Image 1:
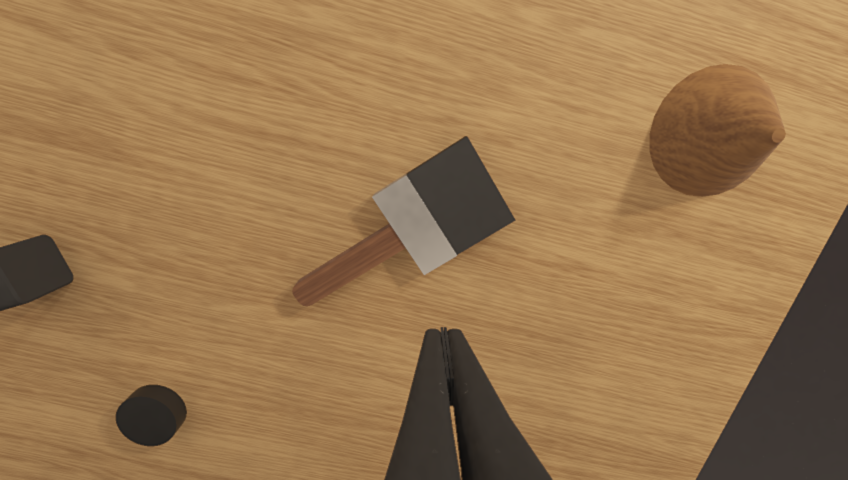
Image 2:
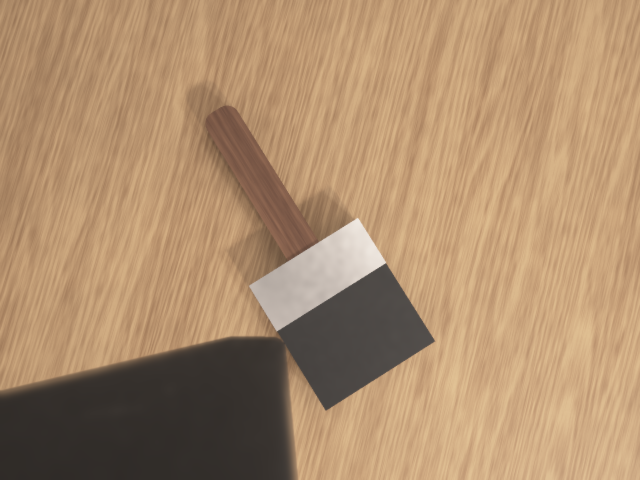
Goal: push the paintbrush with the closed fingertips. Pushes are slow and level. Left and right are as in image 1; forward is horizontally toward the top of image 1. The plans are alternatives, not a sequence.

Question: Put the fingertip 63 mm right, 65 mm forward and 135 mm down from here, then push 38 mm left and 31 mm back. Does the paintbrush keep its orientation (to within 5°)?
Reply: Yes

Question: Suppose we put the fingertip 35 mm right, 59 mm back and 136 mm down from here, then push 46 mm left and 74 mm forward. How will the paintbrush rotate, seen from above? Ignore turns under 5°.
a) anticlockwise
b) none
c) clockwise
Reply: a

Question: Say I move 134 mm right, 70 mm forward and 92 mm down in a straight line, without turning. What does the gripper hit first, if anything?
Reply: Nothing
